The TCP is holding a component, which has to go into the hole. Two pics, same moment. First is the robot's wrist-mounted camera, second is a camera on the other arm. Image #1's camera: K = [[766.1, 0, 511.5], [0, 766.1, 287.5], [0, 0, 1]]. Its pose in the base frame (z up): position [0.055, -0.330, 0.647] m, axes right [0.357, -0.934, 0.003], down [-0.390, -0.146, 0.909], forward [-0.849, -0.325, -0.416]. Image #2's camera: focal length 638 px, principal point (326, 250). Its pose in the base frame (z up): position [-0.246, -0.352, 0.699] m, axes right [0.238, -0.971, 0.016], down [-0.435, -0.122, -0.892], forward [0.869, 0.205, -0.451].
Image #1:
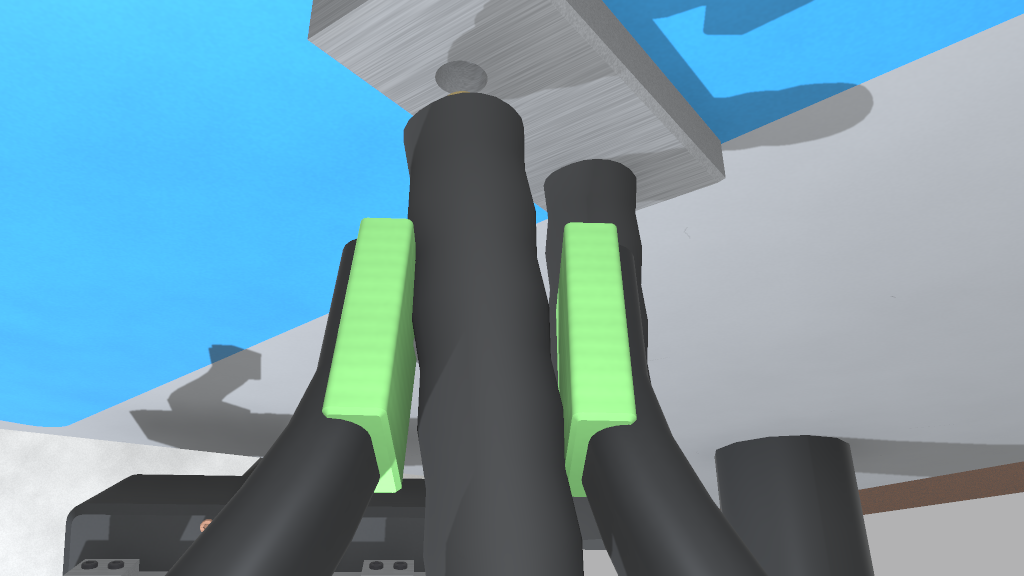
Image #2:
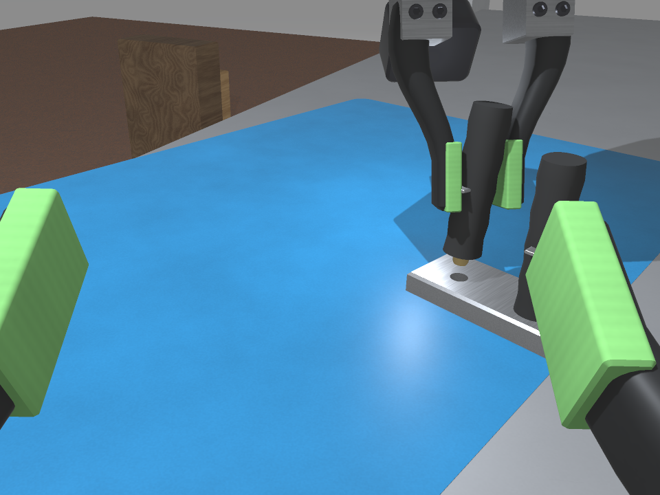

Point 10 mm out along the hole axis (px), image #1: (459, 140)
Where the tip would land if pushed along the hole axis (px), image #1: (462, 71)
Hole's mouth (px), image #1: (461, 78)
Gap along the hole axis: 5.3 mm
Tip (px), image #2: (459, 263)
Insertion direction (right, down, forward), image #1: [0.00, -0.91, 0.42]
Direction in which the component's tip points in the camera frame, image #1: [-0.10, -0.88, 0.46]
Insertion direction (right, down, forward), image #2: [-0.02, 0.89, 0.45]
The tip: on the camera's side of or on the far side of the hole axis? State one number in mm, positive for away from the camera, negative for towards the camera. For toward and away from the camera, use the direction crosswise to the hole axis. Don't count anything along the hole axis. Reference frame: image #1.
-1.4
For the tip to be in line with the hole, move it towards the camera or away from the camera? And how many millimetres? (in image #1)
Away, 1.4 mm
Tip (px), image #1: (461, 104)
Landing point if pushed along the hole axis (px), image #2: (458, 275)
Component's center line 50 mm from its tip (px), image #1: (497, 495)
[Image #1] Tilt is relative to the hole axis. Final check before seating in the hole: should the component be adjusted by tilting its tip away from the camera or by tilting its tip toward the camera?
It should be adjusted by tilting its tip 4° toward the camera.
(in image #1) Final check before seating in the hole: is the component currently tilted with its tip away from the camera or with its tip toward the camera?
It is tilted with its tip 4° away from the camera.
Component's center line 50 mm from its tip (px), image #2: (486, 136)
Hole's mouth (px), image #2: (459, 277)
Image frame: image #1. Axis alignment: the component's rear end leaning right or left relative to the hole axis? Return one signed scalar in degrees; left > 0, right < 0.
-5
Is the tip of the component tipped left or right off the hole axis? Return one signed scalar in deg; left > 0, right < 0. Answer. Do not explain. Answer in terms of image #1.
5
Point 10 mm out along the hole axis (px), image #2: (461, 254)
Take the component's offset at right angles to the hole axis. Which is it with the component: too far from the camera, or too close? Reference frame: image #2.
Too far from the camera, 1.3 mm.
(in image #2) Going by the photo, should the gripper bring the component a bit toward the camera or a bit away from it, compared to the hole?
A bit toward the camera, 1.3 mm.
